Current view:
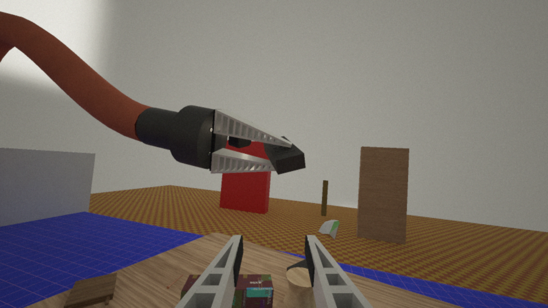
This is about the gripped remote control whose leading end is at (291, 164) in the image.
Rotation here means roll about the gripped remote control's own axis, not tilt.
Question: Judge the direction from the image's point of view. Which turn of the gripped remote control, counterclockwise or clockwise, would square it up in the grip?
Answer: clockwise
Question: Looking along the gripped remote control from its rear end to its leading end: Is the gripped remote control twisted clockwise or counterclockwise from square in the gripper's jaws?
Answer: clockwise
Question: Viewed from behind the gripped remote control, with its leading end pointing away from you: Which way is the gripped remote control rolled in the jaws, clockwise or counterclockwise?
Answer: clockwise
